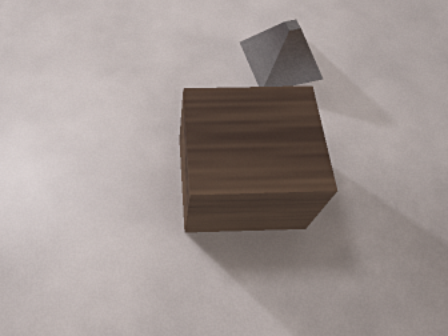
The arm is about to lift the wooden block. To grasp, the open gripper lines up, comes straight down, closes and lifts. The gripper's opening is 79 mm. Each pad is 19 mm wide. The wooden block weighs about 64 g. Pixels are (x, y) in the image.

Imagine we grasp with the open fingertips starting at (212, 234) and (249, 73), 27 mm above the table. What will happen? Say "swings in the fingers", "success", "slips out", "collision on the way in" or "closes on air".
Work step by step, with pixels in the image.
Way in: clear.
The fingers overlap it by 16 mm from their tips.
Width at the pads: 51 mm
Once gripped, the pads press on it about 10° from head-on.
Weight: about 64 g
Center of mass: (246, 161), 8 mm horizontally from the middle of where it's gripped
The pads can hold that.
Answer: success
